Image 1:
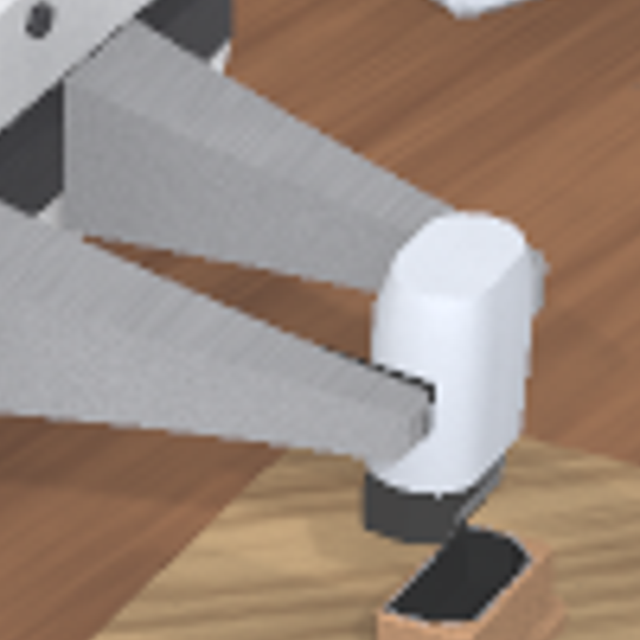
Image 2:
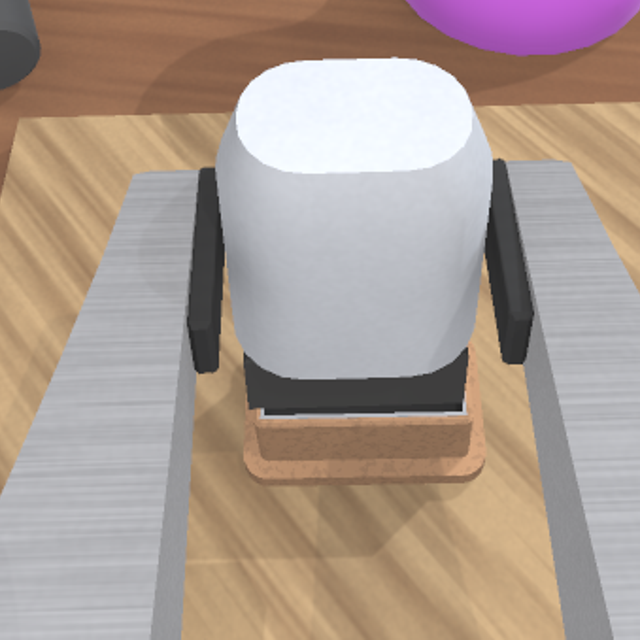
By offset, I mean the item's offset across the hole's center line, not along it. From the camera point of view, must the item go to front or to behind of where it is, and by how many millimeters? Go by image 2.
To behind, 4.2 mm
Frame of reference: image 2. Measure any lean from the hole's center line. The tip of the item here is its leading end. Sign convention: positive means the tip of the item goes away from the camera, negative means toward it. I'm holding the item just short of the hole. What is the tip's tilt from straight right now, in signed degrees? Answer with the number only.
-6
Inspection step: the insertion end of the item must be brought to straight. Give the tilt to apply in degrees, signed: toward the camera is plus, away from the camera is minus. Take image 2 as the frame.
-6°
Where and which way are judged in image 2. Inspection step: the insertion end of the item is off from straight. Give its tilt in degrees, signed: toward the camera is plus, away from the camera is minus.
6°
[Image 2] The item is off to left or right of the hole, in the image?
Left
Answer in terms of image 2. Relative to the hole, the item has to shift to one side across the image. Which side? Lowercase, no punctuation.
right
